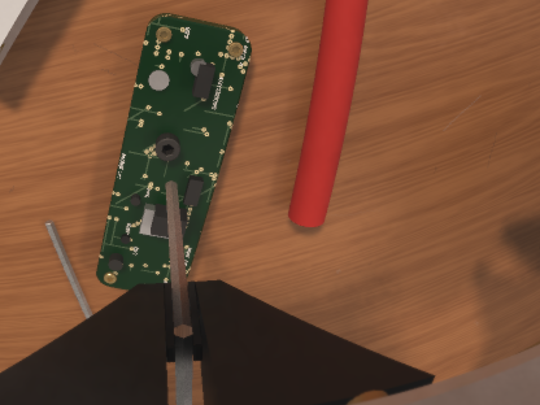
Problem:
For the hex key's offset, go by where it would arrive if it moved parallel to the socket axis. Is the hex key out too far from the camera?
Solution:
Yes
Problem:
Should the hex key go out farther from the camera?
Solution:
No
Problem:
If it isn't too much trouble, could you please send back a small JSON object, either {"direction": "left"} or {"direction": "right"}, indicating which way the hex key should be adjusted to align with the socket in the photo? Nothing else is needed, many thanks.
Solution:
{"direction": "left"}
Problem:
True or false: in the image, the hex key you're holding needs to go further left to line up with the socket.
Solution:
True
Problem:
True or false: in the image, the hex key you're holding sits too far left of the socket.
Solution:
False
